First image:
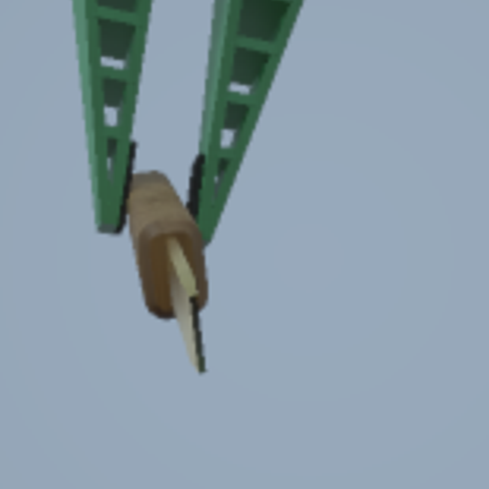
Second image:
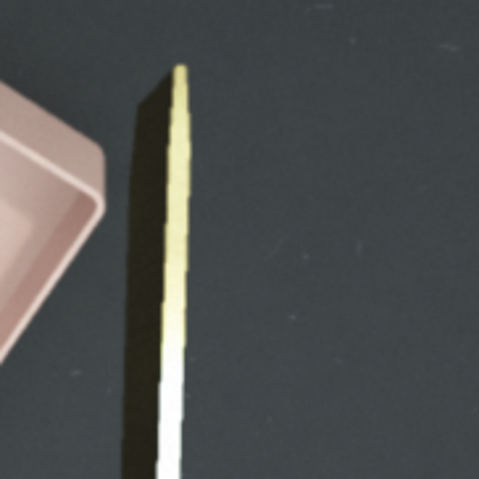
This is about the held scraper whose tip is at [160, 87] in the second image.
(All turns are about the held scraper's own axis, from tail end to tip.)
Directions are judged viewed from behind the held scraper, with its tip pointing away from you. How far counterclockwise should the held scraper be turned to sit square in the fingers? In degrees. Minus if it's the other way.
+17
